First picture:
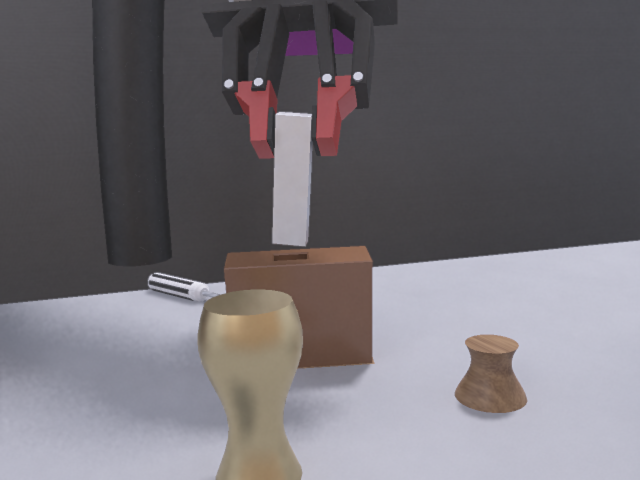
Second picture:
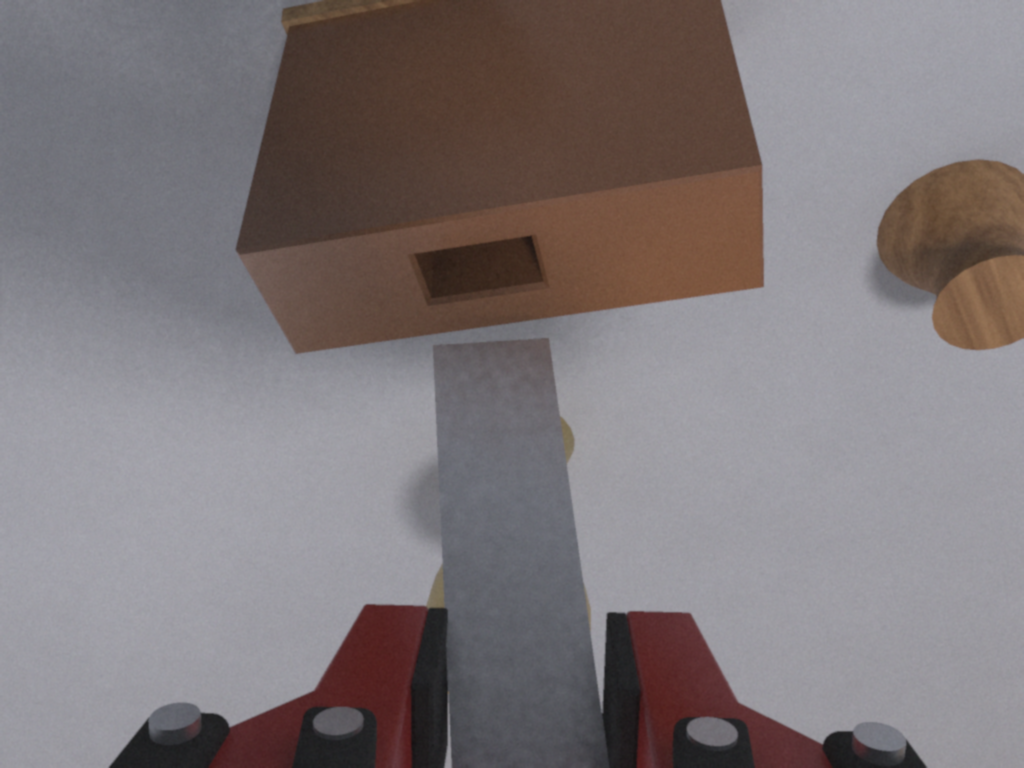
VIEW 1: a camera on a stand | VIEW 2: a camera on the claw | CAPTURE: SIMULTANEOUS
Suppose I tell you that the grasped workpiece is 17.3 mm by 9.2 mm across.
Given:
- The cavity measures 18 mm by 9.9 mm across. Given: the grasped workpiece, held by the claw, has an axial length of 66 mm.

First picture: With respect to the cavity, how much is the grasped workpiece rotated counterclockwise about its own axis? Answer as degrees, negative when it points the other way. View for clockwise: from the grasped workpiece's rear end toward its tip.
-12
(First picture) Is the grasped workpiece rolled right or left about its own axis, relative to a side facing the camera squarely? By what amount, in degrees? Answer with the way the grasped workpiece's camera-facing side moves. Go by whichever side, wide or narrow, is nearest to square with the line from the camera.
9° left
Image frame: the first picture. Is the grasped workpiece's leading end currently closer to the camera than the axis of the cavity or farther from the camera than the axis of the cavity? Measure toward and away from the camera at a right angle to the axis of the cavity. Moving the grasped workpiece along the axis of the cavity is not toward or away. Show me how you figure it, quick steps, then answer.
The first picture: tip at [290, 242], cavity at [290, 256]
The second picture: tip at [491, 360], cavity at [479, 271]
Let g be the gap along the axis, d the offset away from the first picture's camera, and s the offset to the right in the first picture
s ≈ 0.2 mm
In the first picture it looks 7.3 mm out along the axis: 0.94 g + 0.34 d = 7.3
In the second picture it looks 13.4 mm out along the axis: 0.71 g - 0.69 d - 0.16 s = 13.4
Solving: g = 10.8 mm, d = -8.4 mm
So: Closer
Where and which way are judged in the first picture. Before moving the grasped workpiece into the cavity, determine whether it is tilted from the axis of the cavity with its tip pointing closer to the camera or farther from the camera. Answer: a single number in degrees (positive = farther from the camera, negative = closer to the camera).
1
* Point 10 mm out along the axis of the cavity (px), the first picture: [289, 238]
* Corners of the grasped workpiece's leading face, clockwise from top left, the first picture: [275, 238], [308, 240], [305, 246], [272, 243]
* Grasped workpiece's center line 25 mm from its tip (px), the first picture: [292, 195]
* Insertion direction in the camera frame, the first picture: [0.03, 0.95, 0.32]
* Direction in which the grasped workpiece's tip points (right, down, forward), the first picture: [-0.05, 0.94, 0.33]
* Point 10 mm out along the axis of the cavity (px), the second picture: [478, 320]
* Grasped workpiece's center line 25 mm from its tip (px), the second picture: [504, 500]
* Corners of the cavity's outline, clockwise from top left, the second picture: [413, 257], [531, 239], [543, 285], [431, 302]
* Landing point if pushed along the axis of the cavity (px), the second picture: [491, 308]
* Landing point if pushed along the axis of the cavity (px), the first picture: [291, 261]
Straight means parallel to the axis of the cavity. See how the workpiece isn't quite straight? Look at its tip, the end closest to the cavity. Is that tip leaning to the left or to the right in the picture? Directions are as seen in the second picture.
Left
